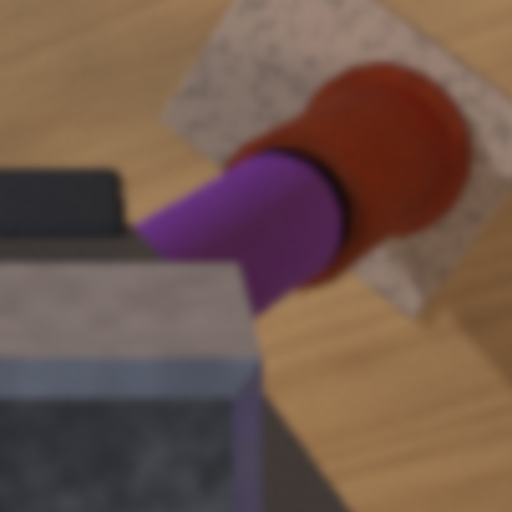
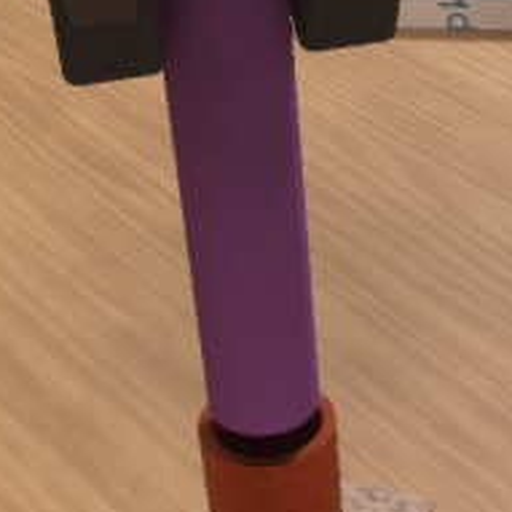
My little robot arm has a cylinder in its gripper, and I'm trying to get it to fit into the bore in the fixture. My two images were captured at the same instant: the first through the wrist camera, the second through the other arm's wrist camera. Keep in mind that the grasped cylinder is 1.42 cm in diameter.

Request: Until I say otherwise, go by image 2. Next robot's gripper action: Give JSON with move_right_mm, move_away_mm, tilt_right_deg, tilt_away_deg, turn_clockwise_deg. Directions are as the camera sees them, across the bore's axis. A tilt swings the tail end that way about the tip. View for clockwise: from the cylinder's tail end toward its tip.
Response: {"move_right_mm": 0.0, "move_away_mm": 0.0, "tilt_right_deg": 0, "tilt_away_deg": 0, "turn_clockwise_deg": 0}
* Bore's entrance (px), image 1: (289, 211)
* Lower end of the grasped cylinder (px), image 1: (277, 219)
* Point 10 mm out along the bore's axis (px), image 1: (254, 234)
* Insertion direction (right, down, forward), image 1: [0.46, -0.18, 0.87]
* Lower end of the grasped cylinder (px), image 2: (264, 399)
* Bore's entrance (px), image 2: (266, 421)
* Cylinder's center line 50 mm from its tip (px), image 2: (225, 31)
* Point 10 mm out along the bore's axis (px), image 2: (260, 359)
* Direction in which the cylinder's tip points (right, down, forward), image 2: [0.05, 0.78, 0.63]
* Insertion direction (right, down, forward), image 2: [0.05, 0.78, 0.63]
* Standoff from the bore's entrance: 4 mm
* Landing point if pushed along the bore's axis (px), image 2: (266, 421)
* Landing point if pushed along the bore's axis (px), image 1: (289, 211)
